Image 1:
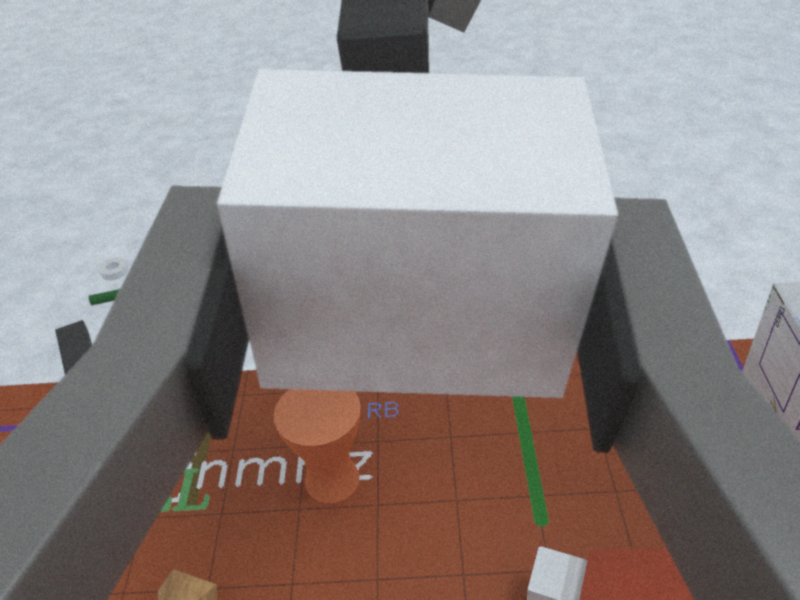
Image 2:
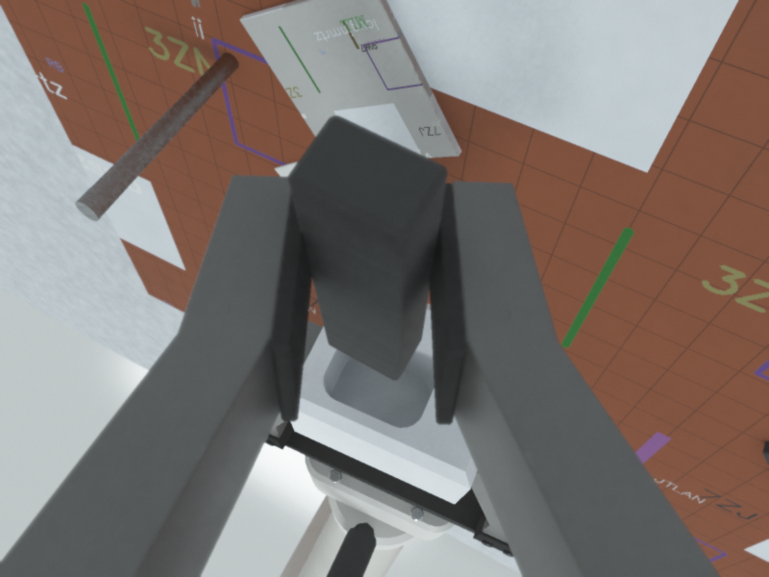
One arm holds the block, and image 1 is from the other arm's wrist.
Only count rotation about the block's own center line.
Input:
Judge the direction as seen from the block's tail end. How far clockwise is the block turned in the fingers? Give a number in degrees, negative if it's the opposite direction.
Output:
29
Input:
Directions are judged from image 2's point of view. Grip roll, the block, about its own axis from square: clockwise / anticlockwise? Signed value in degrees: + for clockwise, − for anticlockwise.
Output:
29
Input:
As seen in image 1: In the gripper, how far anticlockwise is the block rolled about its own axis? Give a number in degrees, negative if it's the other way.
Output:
29
